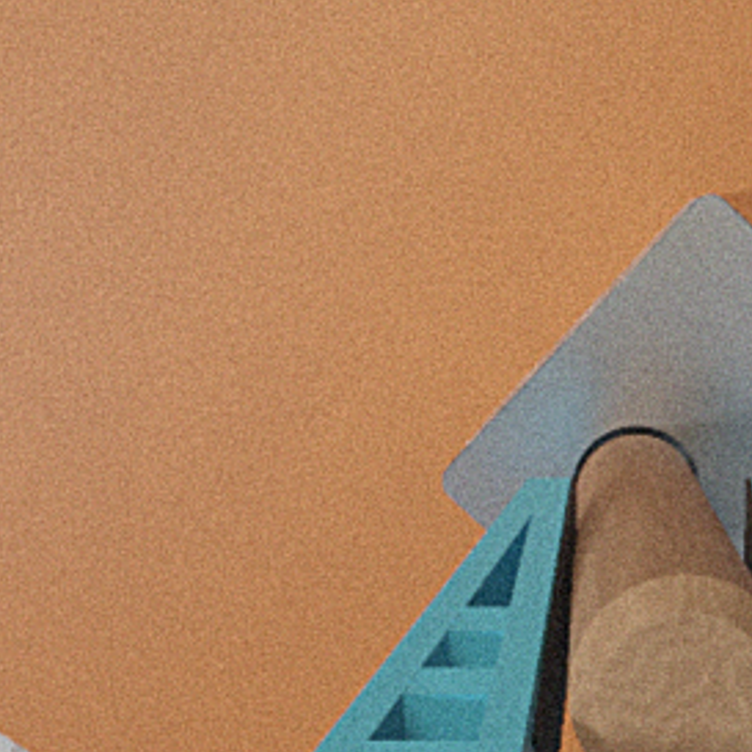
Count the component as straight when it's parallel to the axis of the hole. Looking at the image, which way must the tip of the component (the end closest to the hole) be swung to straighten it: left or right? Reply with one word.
right

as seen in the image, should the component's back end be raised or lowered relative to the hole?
it should be lowered.
